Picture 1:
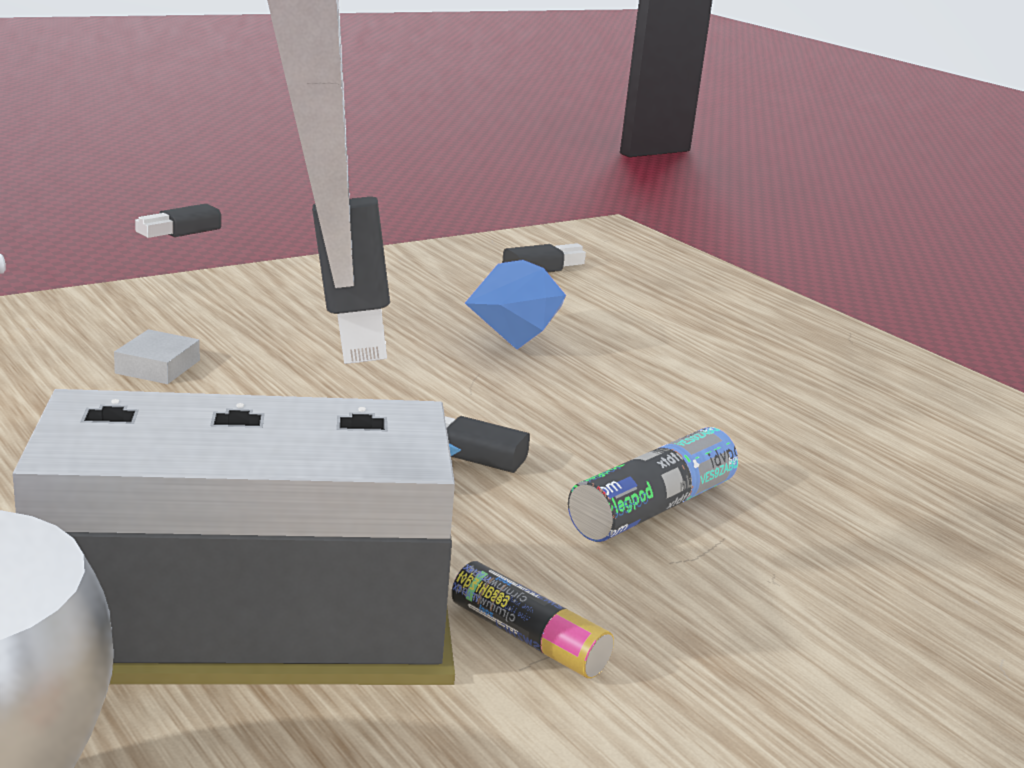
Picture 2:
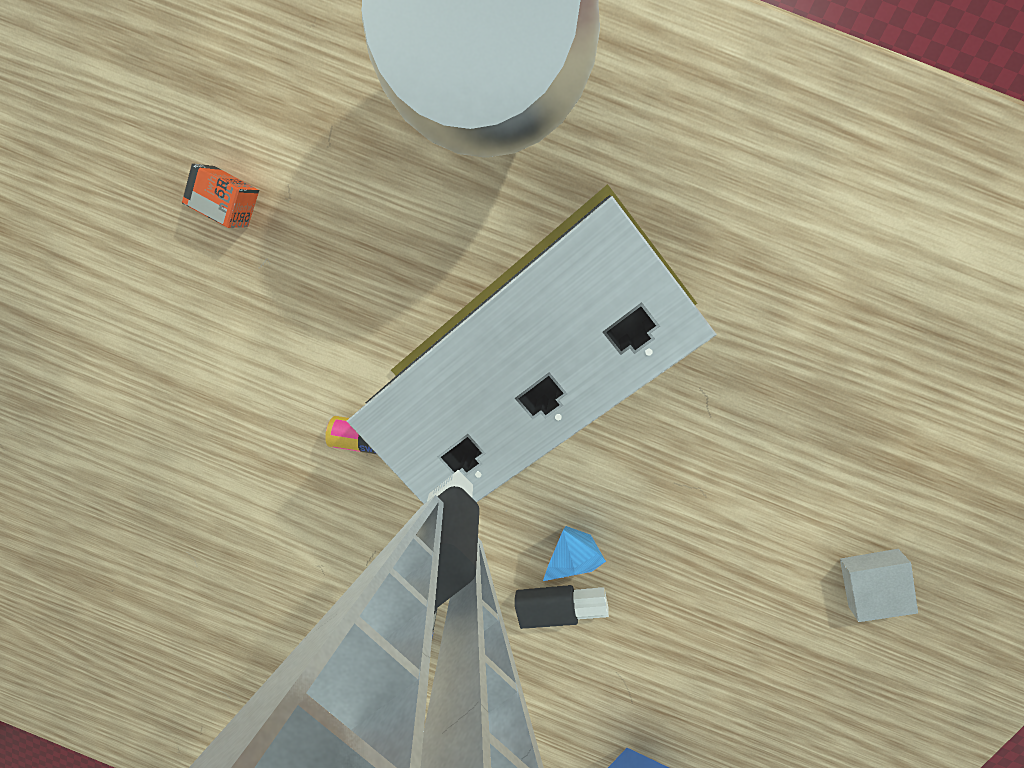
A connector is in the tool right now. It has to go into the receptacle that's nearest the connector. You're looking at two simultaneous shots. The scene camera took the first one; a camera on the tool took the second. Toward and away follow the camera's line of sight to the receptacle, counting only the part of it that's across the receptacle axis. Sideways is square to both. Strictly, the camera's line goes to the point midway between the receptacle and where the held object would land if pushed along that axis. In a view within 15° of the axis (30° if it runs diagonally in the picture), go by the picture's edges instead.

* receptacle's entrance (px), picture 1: [362, 423]
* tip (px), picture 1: [365, 357]
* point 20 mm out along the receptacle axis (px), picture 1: [365, 357]
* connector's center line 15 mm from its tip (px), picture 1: [358, 305]
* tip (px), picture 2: [451, 489]
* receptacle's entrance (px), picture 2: [461, 455]
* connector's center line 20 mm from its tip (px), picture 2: [445, 523]
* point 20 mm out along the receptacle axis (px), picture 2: [445, 485]
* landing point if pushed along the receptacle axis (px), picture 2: [465, 460]
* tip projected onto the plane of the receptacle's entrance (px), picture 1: [362, 419]
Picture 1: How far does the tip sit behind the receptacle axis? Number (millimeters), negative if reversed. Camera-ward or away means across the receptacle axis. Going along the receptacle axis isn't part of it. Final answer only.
2
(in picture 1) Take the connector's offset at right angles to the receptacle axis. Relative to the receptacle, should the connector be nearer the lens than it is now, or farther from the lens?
Nearer
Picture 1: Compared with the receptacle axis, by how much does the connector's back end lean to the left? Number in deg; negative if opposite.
10
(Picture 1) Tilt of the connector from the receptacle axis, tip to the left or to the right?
right
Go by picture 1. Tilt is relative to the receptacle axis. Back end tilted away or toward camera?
away
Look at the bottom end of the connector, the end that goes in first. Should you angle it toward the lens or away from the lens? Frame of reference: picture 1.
away
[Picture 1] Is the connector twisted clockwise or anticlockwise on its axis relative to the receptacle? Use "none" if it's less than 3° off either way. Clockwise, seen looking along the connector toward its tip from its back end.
none
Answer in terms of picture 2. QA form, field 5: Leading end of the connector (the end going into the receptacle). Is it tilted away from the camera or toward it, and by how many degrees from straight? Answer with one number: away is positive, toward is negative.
7°
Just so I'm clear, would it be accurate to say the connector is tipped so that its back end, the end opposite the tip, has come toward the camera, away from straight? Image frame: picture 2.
Yes
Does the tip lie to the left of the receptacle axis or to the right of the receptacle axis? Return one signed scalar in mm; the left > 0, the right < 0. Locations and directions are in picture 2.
-2
